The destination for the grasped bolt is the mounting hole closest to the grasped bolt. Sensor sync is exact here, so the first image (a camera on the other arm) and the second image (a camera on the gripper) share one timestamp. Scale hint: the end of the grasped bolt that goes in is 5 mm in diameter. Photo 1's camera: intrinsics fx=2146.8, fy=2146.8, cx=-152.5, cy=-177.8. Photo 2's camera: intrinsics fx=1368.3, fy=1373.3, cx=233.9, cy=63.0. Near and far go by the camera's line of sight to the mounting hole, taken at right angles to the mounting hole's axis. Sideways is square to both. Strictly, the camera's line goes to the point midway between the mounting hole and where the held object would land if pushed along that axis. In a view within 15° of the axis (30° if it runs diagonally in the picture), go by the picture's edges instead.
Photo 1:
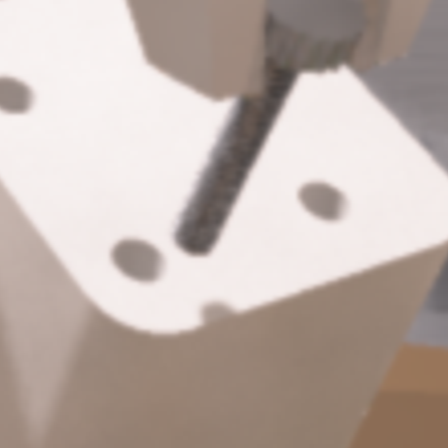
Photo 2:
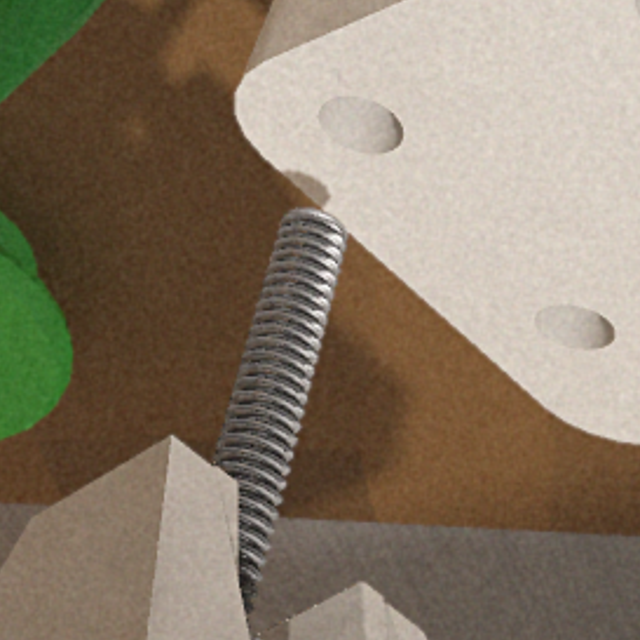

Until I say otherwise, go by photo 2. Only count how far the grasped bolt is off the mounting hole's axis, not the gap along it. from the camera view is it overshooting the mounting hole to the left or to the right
to the left
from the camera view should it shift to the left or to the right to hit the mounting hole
to the right
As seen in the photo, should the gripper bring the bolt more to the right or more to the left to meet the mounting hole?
It should bring it more to the right.
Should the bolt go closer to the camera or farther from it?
Closer
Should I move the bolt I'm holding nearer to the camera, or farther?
I should move it nearer.
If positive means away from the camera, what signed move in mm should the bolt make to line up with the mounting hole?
-4.2 mm
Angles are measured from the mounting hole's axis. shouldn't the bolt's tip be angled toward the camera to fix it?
no
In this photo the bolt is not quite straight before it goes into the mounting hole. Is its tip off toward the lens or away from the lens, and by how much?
Toward the lens, 3°
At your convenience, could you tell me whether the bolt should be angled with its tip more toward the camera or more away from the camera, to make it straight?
Away
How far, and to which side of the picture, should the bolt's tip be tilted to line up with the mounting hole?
3° to the right
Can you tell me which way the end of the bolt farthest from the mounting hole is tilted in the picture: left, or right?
Right
